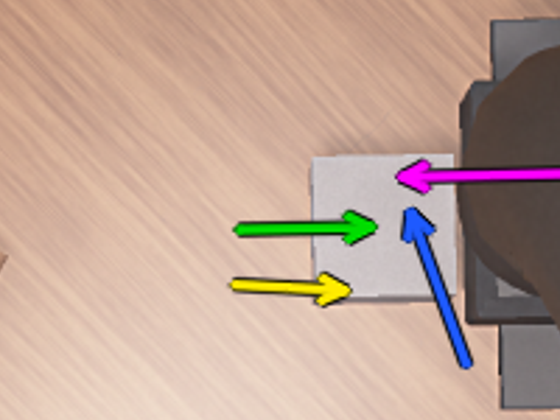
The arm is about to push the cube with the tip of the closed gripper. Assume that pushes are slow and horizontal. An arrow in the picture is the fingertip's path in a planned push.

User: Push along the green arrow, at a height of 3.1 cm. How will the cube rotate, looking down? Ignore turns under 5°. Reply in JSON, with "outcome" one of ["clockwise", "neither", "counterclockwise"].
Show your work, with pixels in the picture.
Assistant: The push goes from (239, 229) to (370, 227).
In the picture, it goes mostly right.
The center of mass is at (381, 230). Projected to the push's height, it's at (383, 226).
The push's line passes through the center of mass.
Pushing right, through the center of mass, slides it with almost no turn.
Answer: {"outcome": "neither"}
